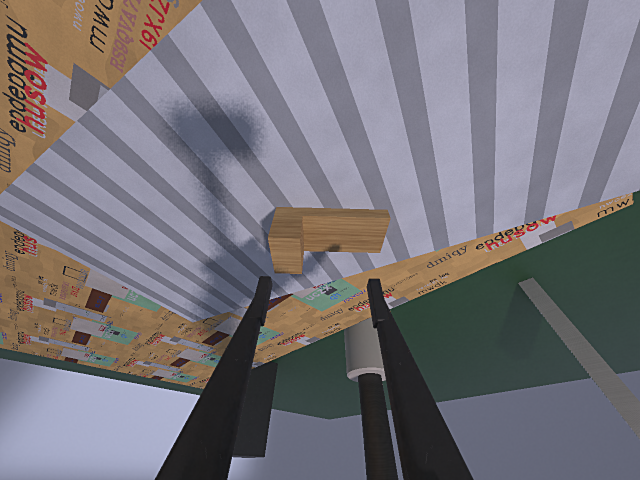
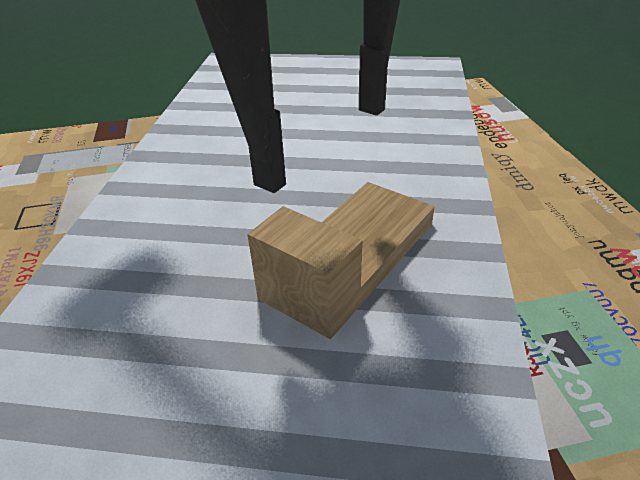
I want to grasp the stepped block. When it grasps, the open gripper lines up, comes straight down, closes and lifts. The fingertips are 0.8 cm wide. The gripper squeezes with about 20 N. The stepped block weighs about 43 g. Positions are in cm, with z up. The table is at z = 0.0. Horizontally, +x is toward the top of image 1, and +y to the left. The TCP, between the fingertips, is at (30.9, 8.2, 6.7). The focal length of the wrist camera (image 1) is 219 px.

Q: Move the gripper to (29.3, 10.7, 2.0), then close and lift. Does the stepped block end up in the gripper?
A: Yes.

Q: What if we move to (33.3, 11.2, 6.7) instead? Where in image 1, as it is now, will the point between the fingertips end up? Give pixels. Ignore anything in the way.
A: (268, 256)
